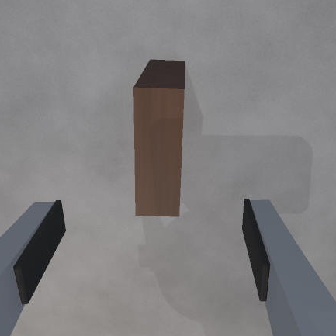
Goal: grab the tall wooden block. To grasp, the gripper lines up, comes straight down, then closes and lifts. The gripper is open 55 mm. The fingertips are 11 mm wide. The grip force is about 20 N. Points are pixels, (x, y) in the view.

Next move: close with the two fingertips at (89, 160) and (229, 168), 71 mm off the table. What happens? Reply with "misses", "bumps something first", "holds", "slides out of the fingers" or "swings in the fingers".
misses
